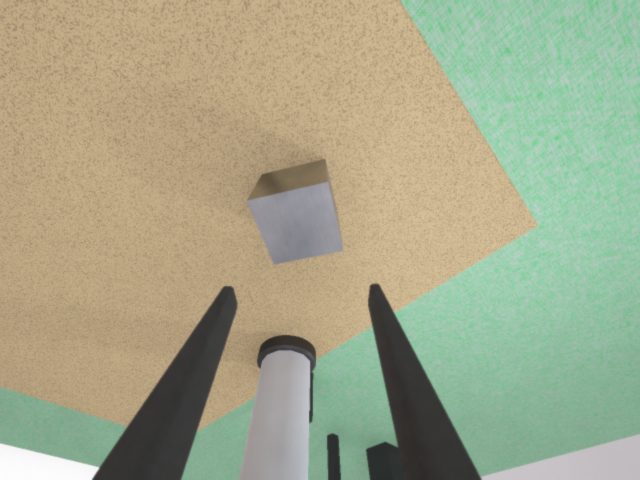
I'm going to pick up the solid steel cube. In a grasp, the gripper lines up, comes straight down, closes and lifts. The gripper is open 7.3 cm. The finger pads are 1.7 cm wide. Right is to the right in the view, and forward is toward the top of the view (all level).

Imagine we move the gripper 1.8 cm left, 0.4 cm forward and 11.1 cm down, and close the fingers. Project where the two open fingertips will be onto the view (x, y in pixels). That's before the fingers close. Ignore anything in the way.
(248, 204) and (328, 203)

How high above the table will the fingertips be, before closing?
3.3 cm

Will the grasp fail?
Yes
